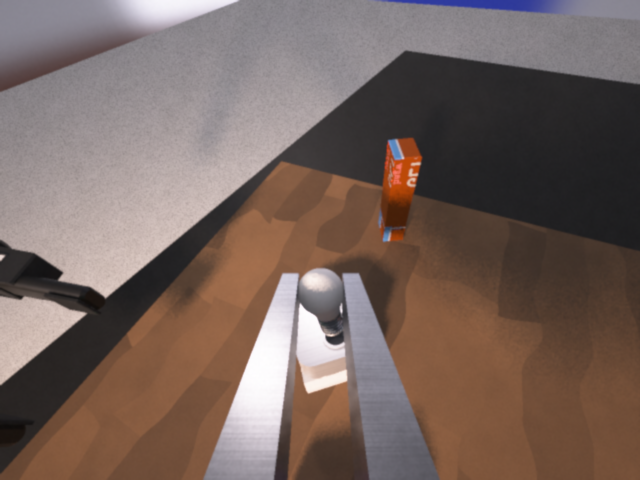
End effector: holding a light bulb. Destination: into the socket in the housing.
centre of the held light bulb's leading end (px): [332, 326]
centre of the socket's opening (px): [335, 335]
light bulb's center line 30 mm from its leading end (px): [317, 283]
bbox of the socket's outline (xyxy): [324, 325, 346, 345]
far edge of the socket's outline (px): [334, 325]
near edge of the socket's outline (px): [337, 345]
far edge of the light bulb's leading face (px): [331, 316]
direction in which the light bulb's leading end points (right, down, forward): [0.24, 0.77, 0.59]
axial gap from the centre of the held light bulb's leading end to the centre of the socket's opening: 24 mm
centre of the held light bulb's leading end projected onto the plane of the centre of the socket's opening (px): [337, 352]
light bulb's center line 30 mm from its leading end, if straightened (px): [325, 284]
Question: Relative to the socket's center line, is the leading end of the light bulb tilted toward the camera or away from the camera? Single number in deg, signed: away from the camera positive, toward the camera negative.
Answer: -3
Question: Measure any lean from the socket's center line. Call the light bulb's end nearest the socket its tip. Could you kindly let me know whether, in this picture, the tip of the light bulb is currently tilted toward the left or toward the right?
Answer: The tip is tilted toward the right.
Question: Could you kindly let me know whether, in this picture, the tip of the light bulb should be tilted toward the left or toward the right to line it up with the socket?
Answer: The tip should be tilted toward the left.
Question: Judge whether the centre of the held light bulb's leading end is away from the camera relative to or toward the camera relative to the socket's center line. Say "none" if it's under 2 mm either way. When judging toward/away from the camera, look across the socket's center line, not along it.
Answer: toward
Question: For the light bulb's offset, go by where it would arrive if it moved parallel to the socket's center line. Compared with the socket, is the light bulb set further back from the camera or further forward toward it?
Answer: Further forward
